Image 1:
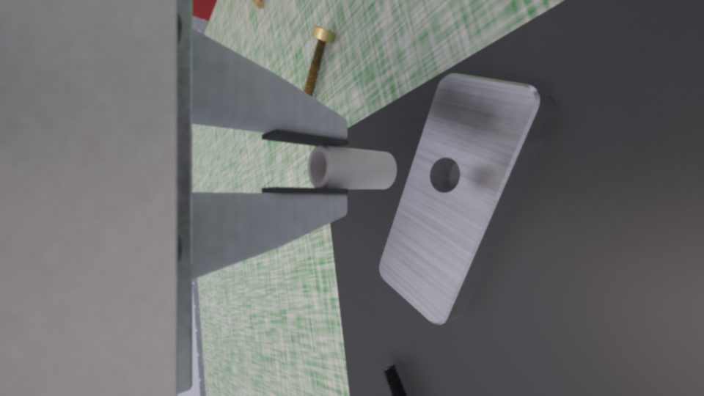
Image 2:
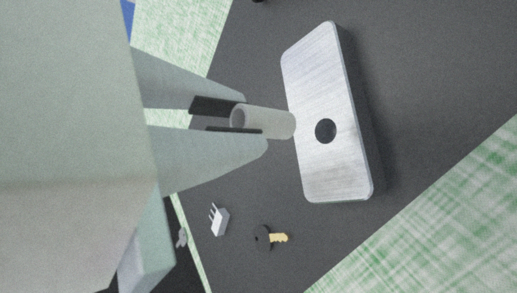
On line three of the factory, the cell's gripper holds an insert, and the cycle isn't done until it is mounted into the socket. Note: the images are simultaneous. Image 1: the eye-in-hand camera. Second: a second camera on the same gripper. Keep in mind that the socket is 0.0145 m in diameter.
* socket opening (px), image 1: [444, 175]
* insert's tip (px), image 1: [383, 170]
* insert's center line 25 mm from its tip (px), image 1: [322, 167]
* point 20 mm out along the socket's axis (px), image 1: [412, 173]
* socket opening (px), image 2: [325, 131]
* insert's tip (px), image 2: [285, 125]
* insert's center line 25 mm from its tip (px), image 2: [241, 120]
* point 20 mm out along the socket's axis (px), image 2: [301, 129]
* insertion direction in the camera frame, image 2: [0.77, 0.01, 0.64]
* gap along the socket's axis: 33 mm
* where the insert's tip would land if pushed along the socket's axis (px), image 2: [327, 129]
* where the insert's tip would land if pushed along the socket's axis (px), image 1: [440, 174]
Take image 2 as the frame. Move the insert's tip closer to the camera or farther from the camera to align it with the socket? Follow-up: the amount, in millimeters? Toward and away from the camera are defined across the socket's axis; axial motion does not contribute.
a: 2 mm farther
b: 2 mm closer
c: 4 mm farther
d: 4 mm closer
a
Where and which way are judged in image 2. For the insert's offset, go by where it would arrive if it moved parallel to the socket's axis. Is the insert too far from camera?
No
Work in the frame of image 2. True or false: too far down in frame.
False
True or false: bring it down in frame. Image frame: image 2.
True
